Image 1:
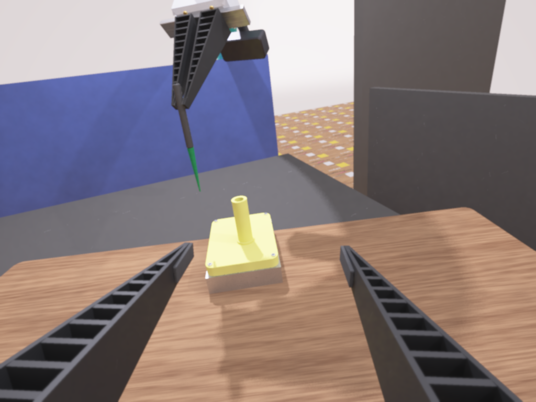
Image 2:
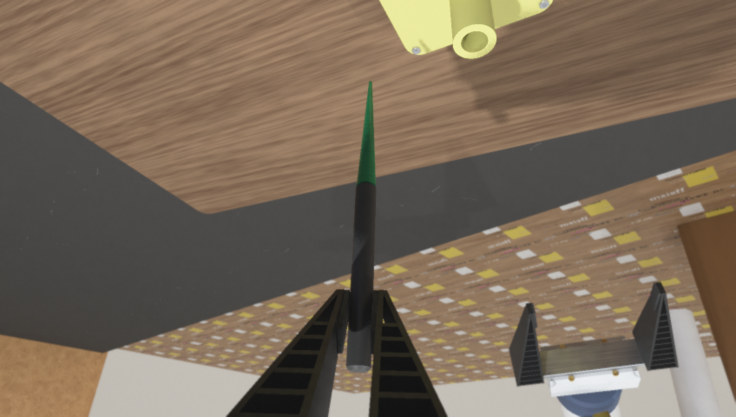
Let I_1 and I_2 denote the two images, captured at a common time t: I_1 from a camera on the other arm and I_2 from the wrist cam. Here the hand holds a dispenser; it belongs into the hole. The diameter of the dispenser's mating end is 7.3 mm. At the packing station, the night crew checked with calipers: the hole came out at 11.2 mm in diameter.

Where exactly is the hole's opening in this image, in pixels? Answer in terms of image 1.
[239, 199]
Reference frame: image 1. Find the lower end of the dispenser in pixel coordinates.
[200, 191]
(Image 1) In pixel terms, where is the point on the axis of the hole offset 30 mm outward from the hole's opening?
[234, 175]
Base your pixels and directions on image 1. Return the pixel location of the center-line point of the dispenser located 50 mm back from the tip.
[190, 149]
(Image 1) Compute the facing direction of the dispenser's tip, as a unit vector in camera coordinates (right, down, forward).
[0.11, 0.91, 0.40]
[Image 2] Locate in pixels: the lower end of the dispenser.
[370, 82]
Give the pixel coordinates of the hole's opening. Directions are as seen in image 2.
[474, 42]
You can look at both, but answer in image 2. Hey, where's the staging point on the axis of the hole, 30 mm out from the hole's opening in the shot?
[480, 95]
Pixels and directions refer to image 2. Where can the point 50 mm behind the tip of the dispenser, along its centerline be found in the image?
[366, 180]
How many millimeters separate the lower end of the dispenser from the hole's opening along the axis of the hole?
13 mm
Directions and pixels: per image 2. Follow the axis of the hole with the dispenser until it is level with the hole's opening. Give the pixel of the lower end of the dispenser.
[371, 60]
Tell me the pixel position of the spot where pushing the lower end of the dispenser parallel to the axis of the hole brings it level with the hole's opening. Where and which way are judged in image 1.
[202, 201]
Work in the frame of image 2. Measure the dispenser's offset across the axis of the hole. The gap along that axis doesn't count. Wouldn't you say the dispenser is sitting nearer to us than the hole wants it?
No
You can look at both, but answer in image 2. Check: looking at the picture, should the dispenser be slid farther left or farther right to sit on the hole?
Farther right
